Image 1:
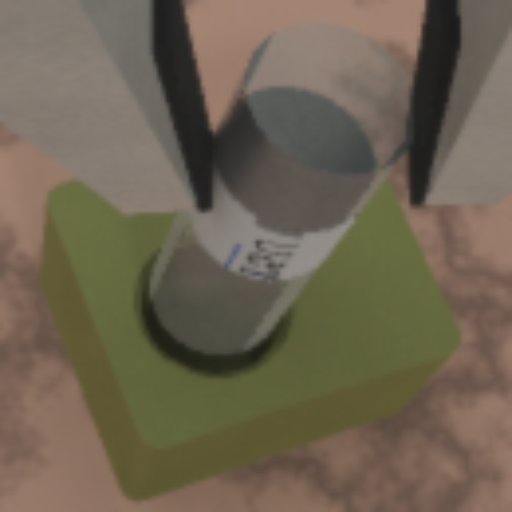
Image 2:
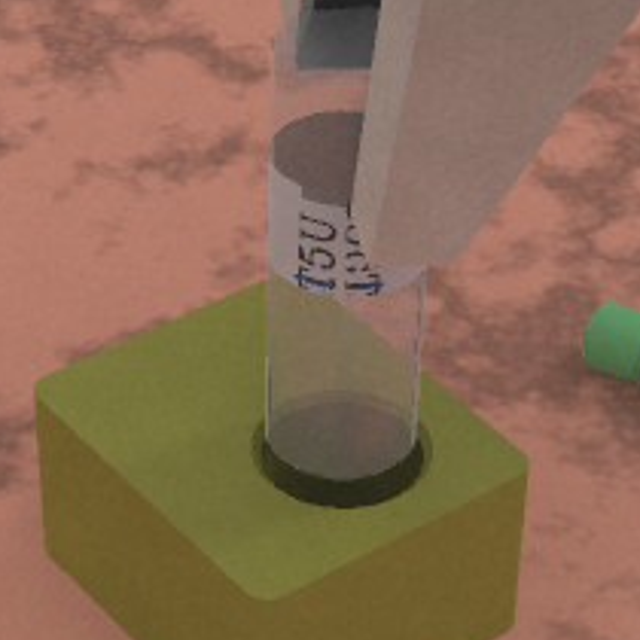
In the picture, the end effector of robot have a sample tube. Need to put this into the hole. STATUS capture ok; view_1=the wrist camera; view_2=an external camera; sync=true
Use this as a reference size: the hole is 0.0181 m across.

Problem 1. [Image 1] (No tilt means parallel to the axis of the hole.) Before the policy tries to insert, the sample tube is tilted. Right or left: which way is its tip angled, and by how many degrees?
Left, 4 degrees
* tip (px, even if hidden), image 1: (214, 295)
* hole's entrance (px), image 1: (214, 303)
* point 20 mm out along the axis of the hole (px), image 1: (244, 230)
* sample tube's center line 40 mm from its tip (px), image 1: (308, 137)
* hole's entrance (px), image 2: (342, 447)
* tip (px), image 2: (340, 438)
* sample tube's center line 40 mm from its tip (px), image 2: (352, 116)
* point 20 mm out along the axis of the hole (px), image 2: (346, 302)
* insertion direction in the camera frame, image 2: [-0.04, 0.72, 0.69]
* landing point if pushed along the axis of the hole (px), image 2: (339, 449)
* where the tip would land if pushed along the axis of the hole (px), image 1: (212, 300)
